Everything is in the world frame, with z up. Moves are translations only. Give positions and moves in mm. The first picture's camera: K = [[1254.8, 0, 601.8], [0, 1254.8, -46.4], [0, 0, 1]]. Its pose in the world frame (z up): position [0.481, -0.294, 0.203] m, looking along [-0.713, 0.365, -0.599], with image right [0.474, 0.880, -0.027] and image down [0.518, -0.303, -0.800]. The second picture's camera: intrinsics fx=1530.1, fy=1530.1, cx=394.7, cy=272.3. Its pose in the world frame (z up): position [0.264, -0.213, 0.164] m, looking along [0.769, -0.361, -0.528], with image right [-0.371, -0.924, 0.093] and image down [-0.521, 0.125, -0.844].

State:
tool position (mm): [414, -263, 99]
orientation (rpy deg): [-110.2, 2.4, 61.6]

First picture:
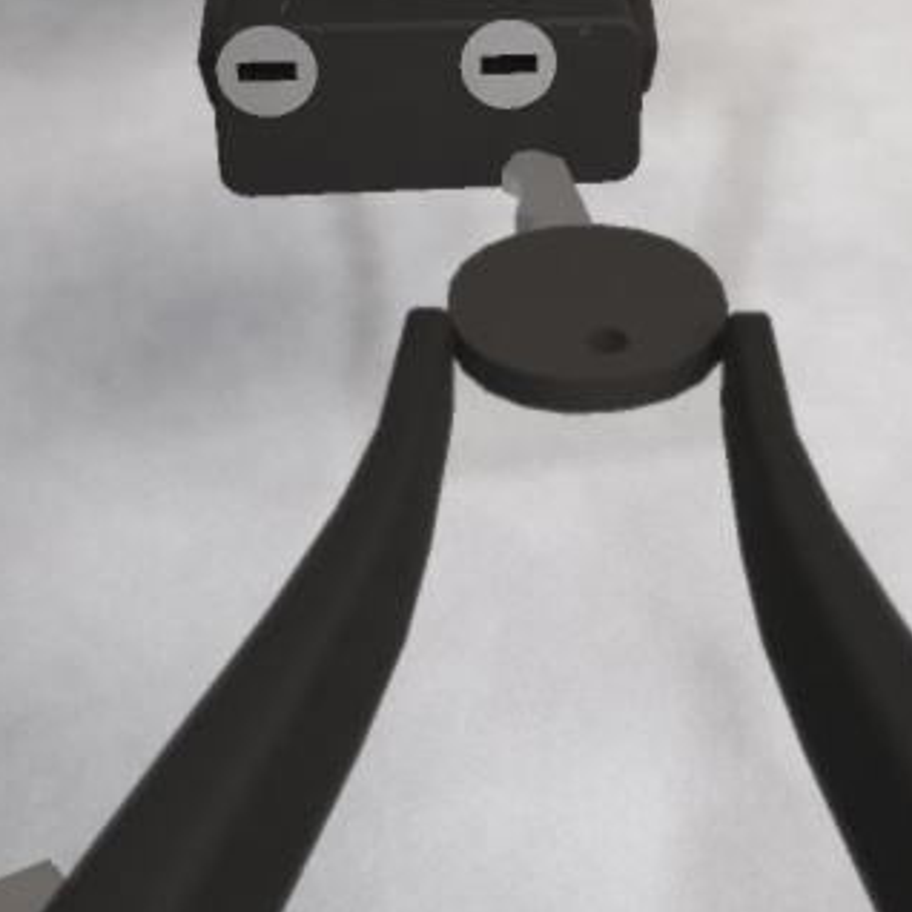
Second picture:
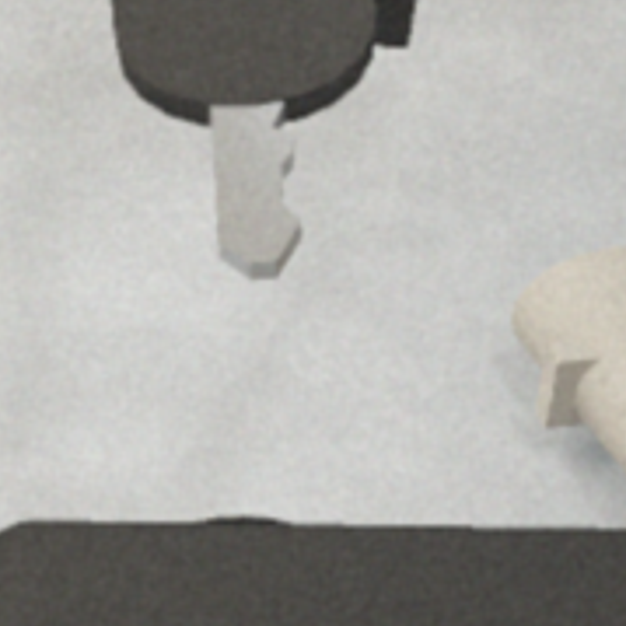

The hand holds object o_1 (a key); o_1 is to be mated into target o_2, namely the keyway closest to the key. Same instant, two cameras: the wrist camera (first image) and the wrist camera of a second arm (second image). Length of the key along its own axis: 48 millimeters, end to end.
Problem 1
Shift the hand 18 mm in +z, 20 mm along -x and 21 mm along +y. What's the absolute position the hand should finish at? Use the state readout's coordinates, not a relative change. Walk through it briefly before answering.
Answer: Now at [414, -263, 99]
Move by [-20, 21, 18]
x: 414 - 20 = 394
y: -263 + 21 = -242
z: 99 + 18 = 117
Answer: [394, -242, 117]

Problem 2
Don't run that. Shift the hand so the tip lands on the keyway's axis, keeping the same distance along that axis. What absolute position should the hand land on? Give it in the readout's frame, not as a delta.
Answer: [413, -264, 100]

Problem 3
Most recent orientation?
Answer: [-110.2, 2.4, 61.6]
